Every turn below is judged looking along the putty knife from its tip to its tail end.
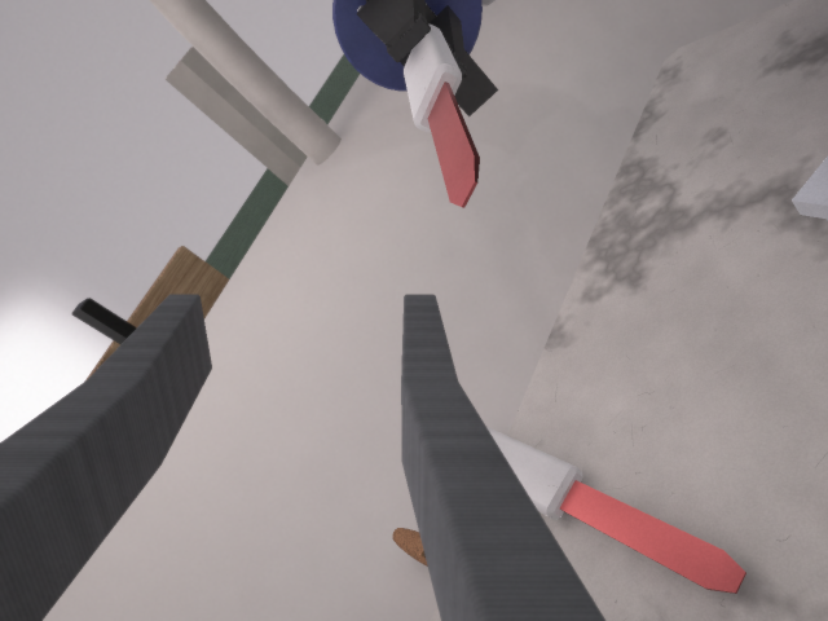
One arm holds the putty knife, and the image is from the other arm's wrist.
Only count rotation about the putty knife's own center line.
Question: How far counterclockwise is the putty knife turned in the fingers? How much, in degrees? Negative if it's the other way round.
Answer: 23
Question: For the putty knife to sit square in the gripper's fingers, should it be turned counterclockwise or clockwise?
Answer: clockwise
